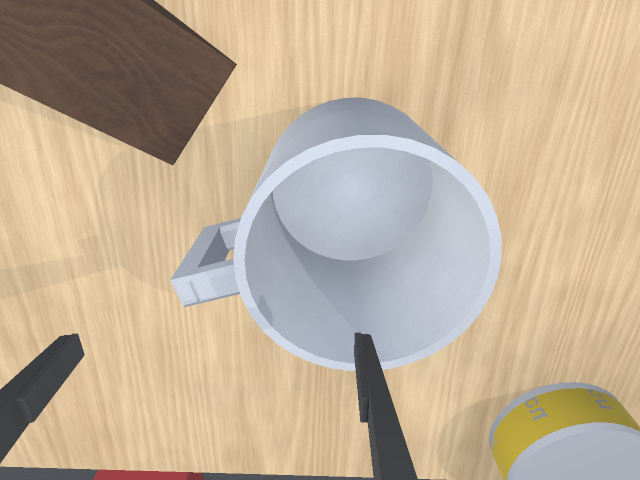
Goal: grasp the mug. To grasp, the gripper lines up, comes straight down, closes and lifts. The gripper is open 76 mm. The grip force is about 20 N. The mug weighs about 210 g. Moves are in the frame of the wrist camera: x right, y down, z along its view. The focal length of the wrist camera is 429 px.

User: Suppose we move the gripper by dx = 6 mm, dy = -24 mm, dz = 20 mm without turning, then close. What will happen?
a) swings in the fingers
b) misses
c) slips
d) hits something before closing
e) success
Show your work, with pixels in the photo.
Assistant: Open fingertips: (133, 256) and (367, 255)
Their height above the table: 76 mm
Way in: clear.
The fingers overlap it by 6 mm from their tips.
Width at the pads: 3 mm
Once gripped, the pads press on it head-on.
Weight: about 210 g
Center of mass: (342, 216), 34 mm horizontally from the middle of where it's gripped
The pads can hold that.
Answer: e
